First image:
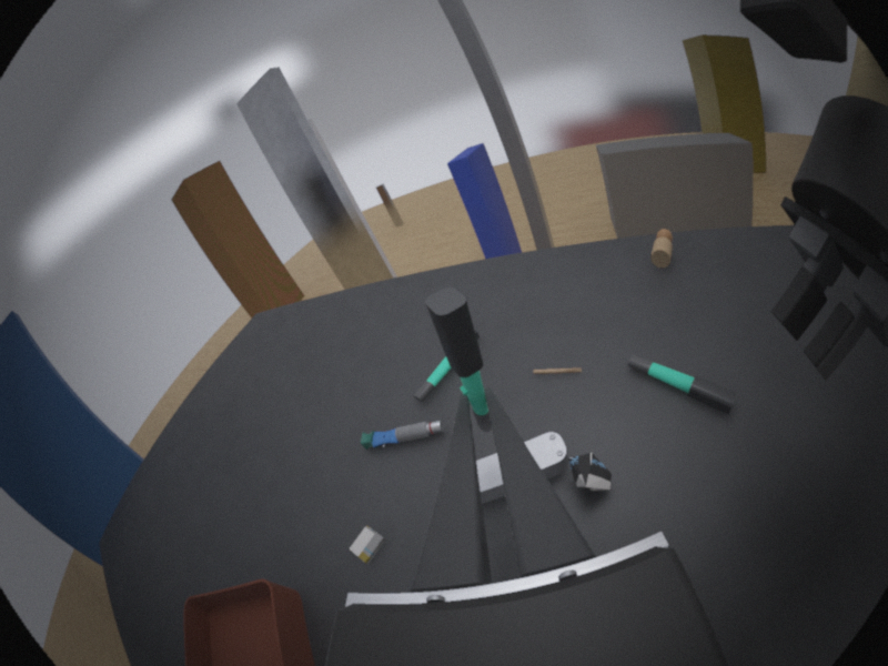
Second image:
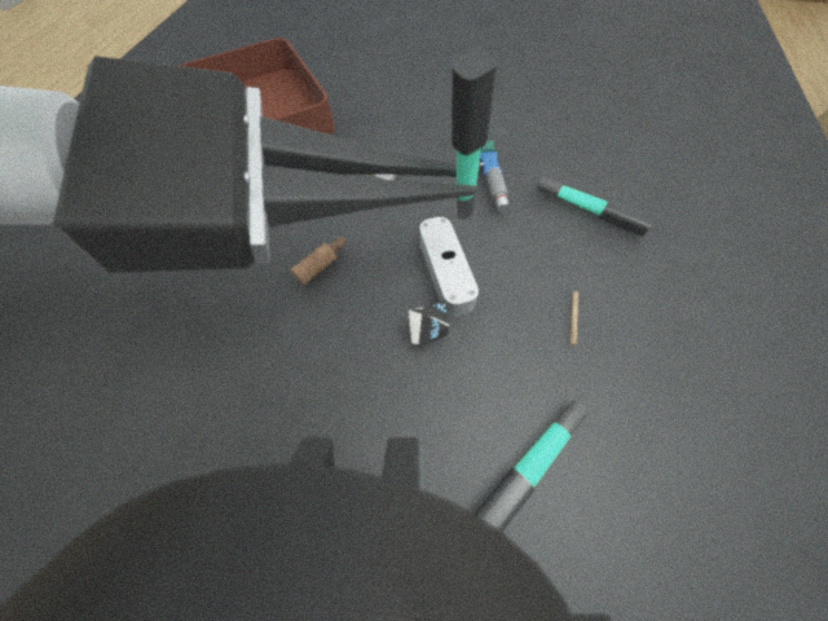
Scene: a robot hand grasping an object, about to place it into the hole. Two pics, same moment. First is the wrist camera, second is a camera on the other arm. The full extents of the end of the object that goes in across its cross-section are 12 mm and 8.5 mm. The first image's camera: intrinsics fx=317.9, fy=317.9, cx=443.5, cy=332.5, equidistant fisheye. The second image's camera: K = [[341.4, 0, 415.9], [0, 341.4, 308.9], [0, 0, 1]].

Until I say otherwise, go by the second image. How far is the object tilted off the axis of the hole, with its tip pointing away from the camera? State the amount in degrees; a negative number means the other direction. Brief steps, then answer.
Tip at (464, 213)
50 mm back along its center line: (468, 157)
If it were straight, that would be at (474, 147)
The difference has a component of 9.2 px towards the camera
At about 1.24 px/mm, that's 9.2 / 1.24 = 7.4 mm
Its back end leans asin(7.4 / 50) = 9° that way, so its tip points away from the camera
=> 9
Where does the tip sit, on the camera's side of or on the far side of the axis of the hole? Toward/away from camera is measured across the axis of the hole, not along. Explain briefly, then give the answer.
The second image: tip at (464, 213), hole at (448, 255)
The first image: tip at (485, 424), hole at (506, 463)
Let g be the gap along the axis, d the offset away from the second image's camera, and s the offset to the right in the second image
s ≈ 7.8 mm
In the second image it looks 28.3 mm out along the axis: 0.6 g + 0.8 d - 0.02 s = 28.3
In the first image it looks 0.5 mm across the axis (right is positive): -0.84 d + 0.55 s = 0.5
Solving: g = 41.4 mm, d = 4.5 mm
=> far side
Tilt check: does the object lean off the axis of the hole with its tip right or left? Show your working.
Tip at (464, 213)
50 mm back along its center line: (468, 157)
If it were straight, that would be at (474, 147)
The difference has a component of 4.7 px left
At about 1.87 px/mm, that's 4.7 / 1.87 = 2.5 mm
Its back end leans asin(2.5 / 50) = 3° that way, so its tip points right
=> right
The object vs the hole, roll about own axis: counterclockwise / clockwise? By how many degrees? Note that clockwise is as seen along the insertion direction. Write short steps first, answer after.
Across its tip, its midline runs from (458, 218) to (471, 209)
Matched to the hole, that would run from (456, 215) to (472, 211)
So it's rolled about 19° counterclockwise
=> counterclockwise, 19 deg
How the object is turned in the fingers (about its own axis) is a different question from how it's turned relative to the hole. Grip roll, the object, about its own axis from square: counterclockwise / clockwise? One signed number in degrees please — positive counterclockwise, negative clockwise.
24
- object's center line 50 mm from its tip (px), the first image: (470, 376)
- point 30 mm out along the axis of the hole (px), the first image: (495, 443)
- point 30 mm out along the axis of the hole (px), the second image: (451, 228)
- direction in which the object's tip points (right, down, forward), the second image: [0.09, 0.34, 0.94]
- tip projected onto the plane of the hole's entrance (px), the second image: (459, 251)
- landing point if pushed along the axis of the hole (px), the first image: (501, 454)
